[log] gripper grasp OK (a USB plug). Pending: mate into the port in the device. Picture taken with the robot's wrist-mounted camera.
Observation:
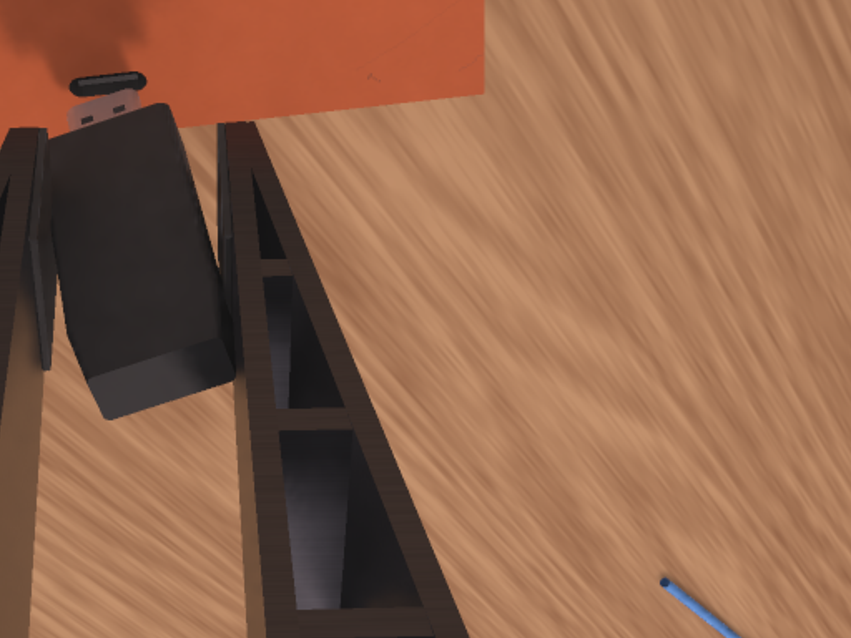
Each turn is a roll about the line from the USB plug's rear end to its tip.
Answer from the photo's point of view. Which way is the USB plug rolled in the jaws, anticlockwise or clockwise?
anticlockwise
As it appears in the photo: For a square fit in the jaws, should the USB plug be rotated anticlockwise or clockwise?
clockwise
